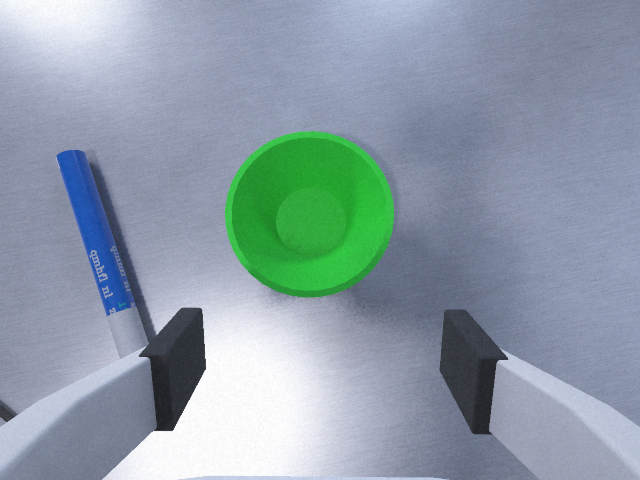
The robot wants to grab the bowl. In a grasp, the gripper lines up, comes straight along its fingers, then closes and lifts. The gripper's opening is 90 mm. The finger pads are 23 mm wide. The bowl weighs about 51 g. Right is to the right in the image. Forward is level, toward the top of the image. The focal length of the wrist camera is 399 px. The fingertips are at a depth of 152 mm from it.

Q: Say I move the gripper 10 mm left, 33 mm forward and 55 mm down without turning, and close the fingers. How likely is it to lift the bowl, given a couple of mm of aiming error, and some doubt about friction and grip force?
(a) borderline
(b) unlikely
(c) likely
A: a

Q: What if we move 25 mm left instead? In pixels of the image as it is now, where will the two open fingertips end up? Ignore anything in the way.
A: (139, 339) and (375, 341)

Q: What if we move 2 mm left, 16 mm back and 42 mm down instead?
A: (224, 362) and (412, 364)

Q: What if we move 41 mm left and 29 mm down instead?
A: (134, 331) and (331, 332)

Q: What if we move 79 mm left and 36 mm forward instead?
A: (9, 244) and (237, 245)
